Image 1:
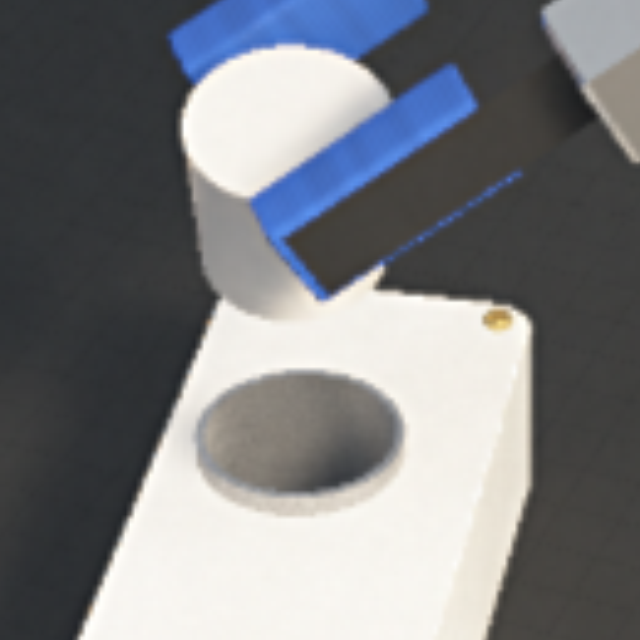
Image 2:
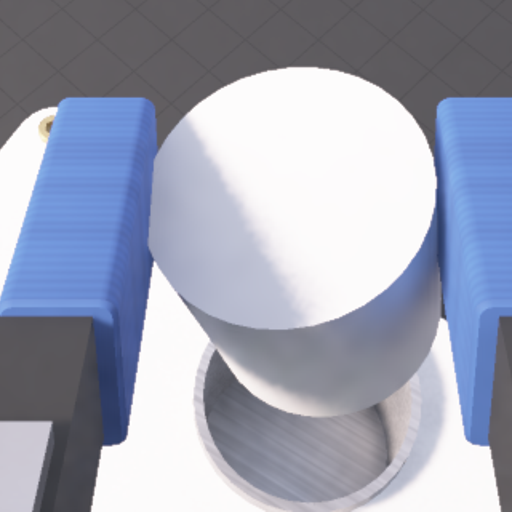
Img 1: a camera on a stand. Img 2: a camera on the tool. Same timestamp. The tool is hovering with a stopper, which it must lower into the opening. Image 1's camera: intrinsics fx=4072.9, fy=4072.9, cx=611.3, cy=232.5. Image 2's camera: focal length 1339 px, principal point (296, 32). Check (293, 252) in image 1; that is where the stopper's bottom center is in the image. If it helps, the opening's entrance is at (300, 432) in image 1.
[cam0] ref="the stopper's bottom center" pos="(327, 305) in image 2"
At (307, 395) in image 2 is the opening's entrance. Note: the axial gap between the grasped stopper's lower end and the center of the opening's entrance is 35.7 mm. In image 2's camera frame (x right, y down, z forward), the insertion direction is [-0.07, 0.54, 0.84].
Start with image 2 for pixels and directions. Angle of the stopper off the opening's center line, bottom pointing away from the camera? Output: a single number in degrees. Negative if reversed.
0
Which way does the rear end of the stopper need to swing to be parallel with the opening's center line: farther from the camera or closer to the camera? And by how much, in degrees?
0 deg
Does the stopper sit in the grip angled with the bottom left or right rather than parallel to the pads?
Right
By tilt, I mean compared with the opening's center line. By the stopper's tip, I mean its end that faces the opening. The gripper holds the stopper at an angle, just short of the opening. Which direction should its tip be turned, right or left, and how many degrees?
Left, 14 degrees
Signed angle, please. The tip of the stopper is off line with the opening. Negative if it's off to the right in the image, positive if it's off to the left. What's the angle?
-14°
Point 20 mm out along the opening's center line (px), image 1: (296, 332)
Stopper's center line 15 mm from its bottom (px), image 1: (291, 188)
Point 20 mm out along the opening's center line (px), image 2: (318, 348)
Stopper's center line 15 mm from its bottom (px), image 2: (308, 251)
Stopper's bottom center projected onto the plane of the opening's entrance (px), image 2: (306, 394)
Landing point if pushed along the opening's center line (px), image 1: (301, 433)
